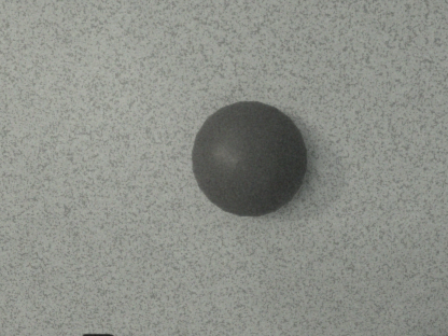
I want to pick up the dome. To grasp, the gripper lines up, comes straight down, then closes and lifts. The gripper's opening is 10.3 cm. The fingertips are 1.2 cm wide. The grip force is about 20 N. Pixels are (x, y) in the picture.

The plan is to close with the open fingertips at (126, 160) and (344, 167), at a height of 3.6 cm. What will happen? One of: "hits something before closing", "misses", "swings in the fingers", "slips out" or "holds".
misses
